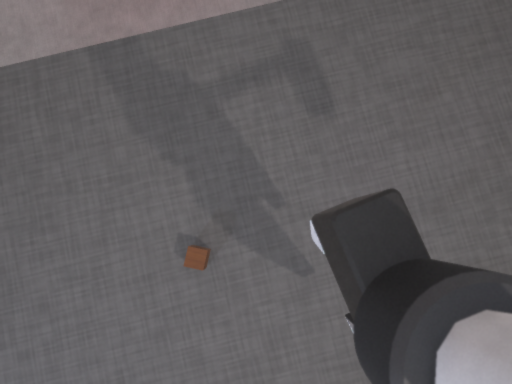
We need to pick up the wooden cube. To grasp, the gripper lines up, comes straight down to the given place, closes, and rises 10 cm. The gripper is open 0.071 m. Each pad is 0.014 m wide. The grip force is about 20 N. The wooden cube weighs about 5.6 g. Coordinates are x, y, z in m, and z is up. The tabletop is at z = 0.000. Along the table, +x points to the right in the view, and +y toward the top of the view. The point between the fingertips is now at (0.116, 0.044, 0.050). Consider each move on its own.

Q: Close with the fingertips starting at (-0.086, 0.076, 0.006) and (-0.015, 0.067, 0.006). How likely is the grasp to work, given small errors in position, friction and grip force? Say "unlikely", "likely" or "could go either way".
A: unlikely

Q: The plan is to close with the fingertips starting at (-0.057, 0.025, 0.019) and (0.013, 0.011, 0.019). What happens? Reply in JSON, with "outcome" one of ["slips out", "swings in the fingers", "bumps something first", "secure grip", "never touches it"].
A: {"outcome": "never touches it"}
